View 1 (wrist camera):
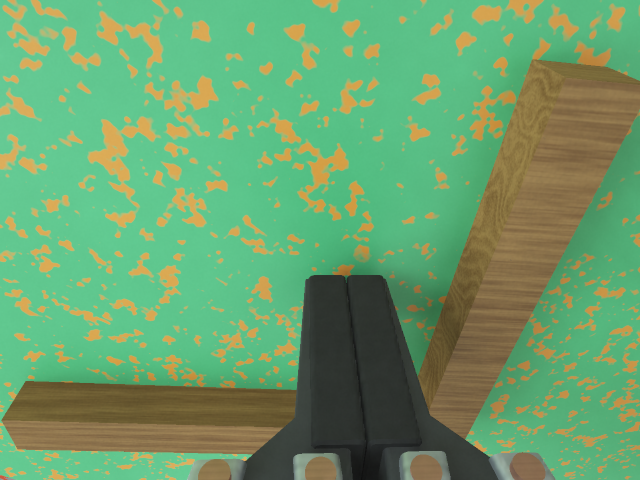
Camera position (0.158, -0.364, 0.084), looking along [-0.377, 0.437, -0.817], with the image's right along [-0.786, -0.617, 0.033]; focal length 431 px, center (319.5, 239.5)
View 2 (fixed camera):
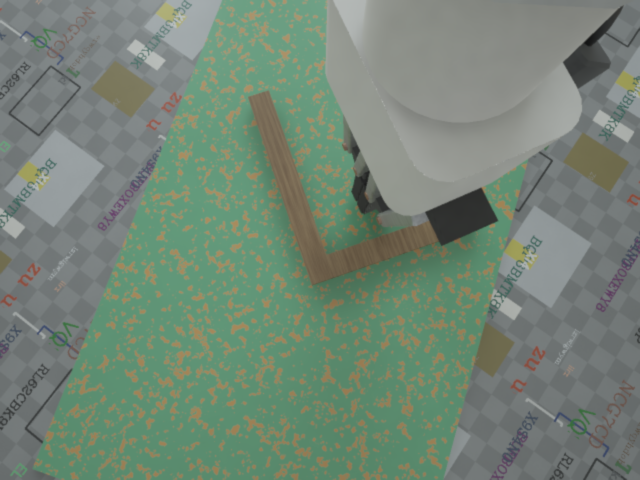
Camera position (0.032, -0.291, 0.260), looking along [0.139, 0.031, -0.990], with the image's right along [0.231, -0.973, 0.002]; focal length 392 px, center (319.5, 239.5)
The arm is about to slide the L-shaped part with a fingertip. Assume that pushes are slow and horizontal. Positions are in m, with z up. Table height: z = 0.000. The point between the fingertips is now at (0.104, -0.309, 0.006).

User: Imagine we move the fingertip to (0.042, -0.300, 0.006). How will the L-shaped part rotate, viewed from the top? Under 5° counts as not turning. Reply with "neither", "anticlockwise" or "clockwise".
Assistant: clockwise
